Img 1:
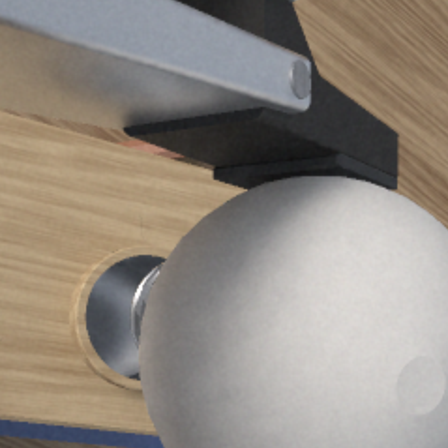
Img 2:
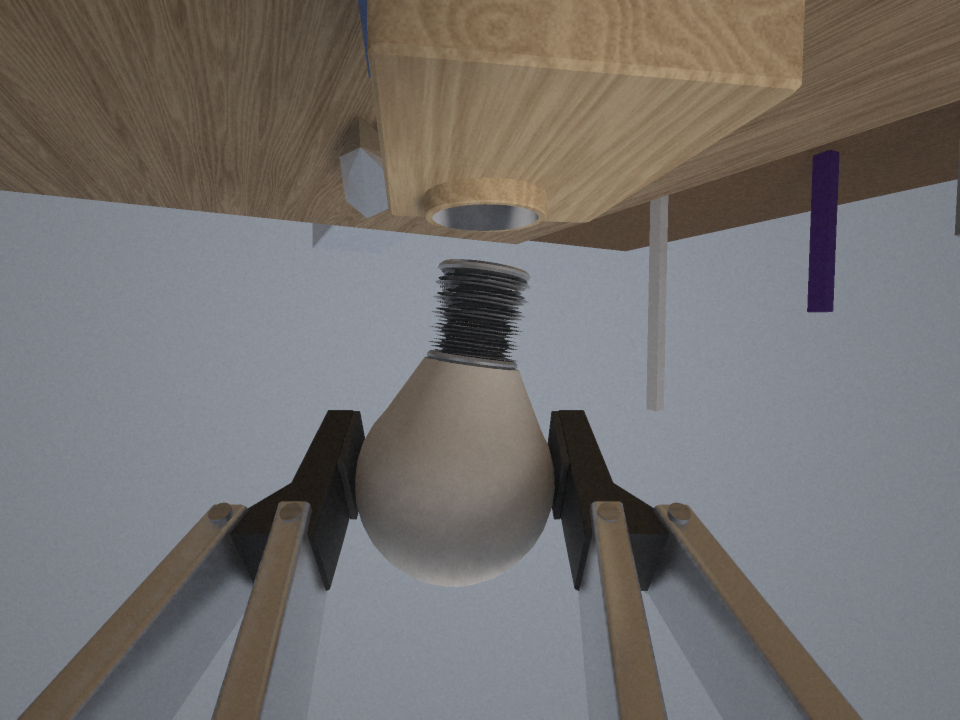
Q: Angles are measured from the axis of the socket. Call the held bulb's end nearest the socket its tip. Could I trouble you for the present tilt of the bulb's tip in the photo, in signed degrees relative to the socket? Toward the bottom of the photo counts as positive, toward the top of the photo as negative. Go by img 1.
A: -8°
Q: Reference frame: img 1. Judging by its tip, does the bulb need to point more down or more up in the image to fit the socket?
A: down
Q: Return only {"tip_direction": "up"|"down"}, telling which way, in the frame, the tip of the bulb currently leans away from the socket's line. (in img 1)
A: {"tip_direction": "up"}
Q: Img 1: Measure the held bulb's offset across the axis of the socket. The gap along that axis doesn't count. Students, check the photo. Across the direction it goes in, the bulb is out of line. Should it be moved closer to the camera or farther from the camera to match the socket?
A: Closer
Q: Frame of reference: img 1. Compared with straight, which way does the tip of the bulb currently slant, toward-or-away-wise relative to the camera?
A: Away from the camera
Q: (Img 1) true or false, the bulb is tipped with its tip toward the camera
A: false
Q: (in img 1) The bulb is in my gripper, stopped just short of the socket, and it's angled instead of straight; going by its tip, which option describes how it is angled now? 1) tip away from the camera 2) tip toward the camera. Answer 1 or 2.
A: 1
